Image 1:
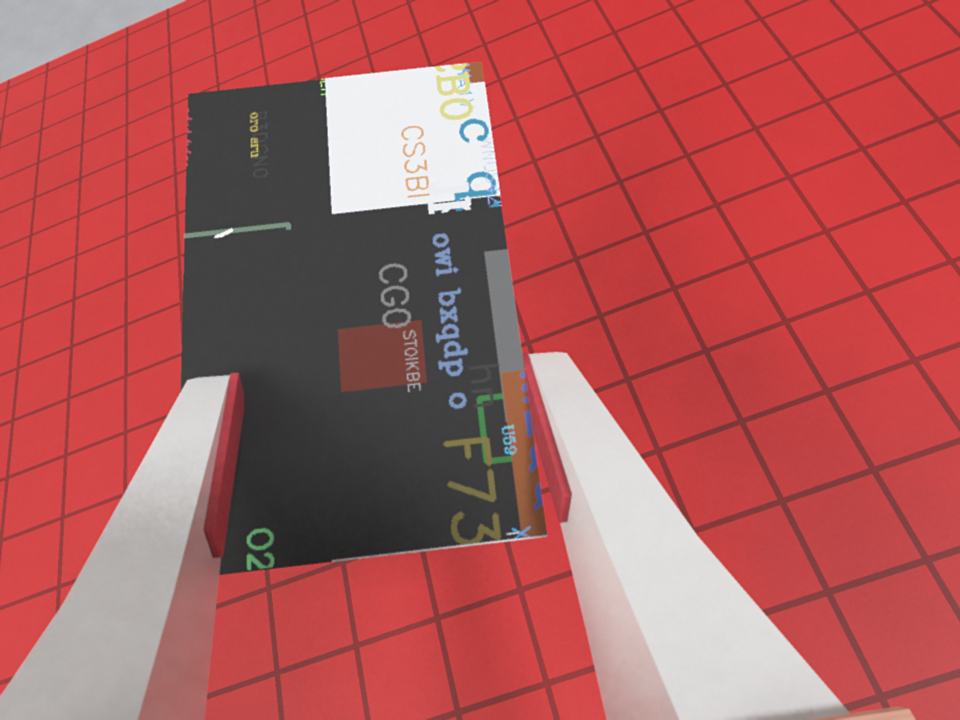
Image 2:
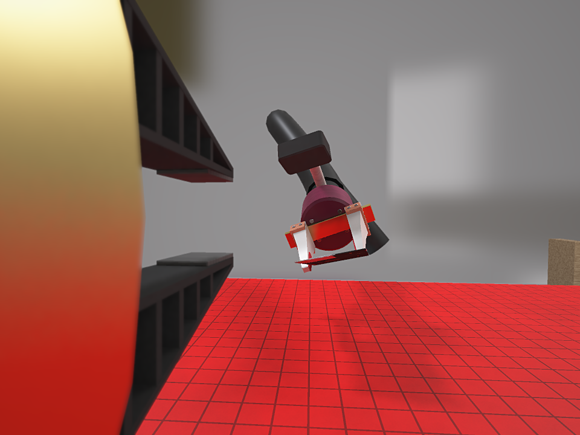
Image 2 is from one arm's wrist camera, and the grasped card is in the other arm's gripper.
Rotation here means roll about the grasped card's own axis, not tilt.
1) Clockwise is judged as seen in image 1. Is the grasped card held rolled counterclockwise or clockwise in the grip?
Counterclockwise
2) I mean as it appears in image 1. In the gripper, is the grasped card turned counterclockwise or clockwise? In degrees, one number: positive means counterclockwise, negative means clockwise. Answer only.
+7
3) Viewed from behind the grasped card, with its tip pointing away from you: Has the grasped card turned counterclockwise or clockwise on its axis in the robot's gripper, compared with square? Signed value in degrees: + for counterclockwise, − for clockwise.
+7
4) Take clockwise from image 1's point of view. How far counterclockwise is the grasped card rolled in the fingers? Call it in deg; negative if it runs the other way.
+7
